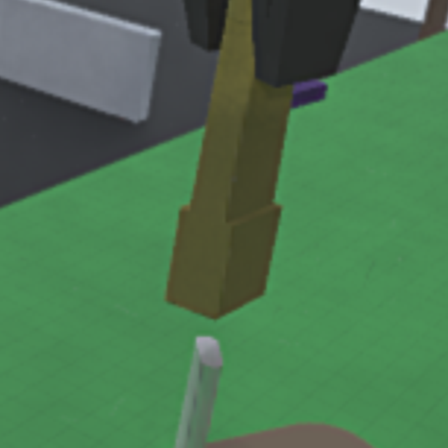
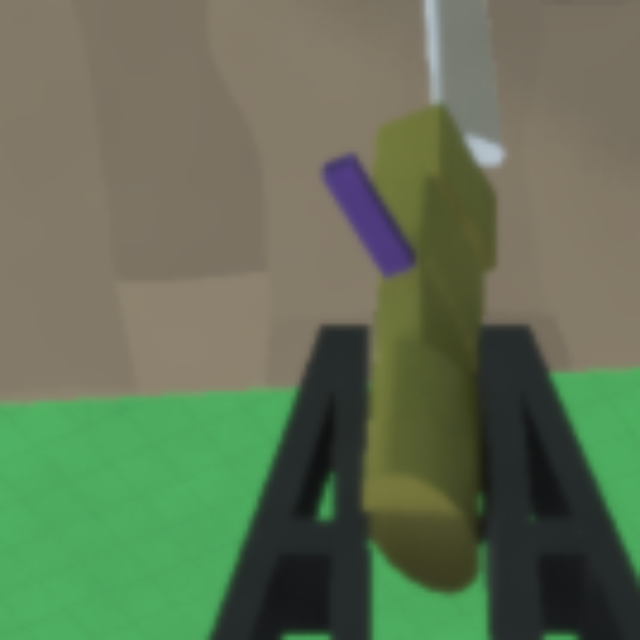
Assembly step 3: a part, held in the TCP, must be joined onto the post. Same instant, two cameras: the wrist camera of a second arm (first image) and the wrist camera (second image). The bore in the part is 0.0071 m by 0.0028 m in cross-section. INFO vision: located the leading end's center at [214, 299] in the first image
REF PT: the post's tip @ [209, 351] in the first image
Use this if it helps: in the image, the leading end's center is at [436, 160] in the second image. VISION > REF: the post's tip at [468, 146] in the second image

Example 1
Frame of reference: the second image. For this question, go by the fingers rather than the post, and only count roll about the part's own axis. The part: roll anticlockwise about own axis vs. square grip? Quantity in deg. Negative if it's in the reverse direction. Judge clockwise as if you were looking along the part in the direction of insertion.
27
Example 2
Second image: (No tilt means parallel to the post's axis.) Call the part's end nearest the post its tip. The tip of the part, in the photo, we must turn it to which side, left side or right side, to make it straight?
left
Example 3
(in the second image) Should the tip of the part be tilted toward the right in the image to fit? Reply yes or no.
no
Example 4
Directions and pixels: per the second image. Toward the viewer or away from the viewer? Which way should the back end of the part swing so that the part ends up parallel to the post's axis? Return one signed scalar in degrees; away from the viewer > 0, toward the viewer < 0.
2
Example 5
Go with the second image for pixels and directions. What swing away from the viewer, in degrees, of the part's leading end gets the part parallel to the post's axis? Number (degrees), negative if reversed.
-2
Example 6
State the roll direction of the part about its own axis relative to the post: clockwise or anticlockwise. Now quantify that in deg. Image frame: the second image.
36 deg clockwise
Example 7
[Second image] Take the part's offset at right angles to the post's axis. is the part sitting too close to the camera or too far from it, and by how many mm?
too close to the camera, 1.8 mm
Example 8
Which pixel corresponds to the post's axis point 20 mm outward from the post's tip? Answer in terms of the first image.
[247, 168]
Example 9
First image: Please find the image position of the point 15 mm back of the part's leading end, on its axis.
[240, 159]
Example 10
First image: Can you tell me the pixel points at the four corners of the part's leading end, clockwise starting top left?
[162, 301], [213, 277], [265, 296], [216, 322]
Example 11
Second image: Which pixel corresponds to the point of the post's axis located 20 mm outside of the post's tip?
[481, 296]
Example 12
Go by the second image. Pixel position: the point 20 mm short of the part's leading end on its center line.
[430, 312]
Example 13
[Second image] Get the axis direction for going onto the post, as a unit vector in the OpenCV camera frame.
[0.00, -0.54, 0.84]
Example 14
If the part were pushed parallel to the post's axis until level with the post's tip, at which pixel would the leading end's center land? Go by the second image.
[435, 131]
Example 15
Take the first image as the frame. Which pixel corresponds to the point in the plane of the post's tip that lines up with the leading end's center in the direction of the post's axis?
[207, 336]
